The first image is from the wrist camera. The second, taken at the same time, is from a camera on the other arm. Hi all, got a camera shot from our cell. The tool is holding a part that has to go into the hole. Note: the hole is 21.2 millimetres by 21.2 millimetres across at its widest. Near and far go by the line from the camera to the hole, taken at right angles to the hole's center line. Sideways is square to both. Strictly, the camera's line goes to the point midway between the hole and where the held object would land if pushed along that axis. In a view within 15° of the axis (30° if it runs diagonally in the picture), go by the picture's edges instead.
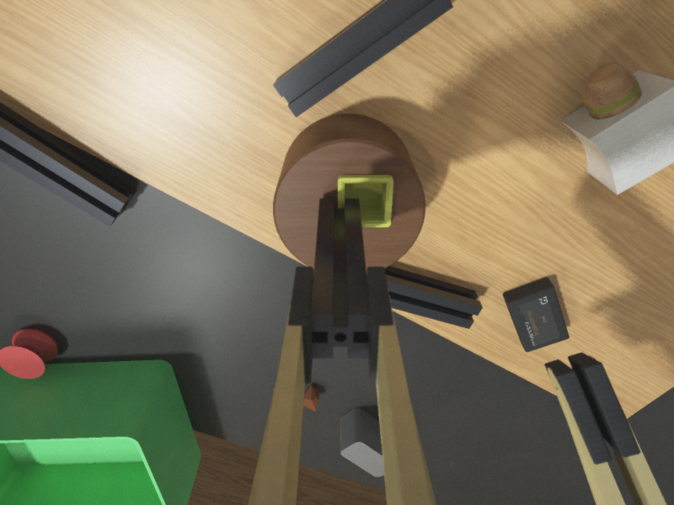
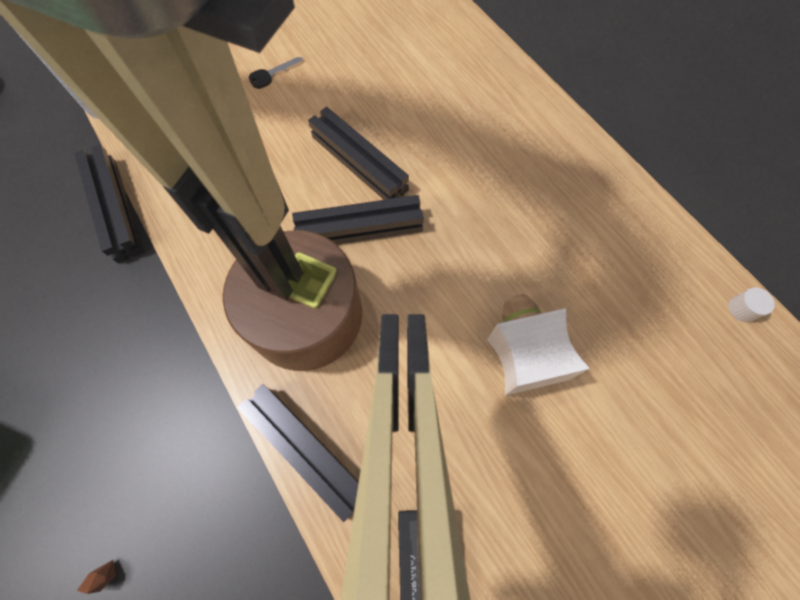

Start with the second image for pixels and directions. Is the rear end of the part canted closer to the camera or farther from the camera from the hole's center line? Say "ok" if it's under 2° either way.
ok
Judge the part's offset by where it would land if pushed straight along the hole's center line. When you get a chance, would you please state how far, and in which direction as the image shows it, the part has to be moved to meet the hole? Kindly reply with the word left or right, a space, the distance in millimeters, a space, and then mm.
right 13.4 mm
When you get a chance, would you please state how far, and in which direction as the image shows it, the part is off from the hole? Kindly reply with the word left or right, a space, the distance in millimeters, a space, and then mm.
left 13.4 mm
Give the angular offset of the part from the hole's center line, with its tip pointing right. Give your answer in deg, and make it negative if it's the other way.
0
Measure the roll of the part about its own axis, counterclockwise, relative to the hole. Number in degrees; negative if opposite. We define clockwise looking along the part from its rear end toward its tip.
0
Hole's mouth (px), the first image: [365, 203]
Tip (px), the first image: [339, 215]
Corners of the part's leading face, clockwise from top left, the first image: [319, 198], [359, 198], [358, 232], [320, 232]
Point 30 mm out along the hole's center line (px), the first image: [368, 231]
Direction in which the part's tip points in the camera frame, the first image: [0.00, -0.52, 0.86]
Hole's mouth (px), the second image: [306, 278]
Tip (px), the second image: [281, 280]
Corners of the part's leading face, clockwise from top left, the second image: [275, 260], [303, 272], [287, 301], [258, 288]
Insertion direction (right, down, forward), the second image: [0.00, 0.36, 0.93]
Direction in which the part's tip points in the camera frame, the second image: [0.00, 0.36, 0.93]
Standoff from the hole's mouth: 0.1 mm
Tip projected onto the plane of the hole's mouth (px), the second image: [281, 280]
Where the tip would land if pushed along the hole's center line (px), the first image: [339, 215]
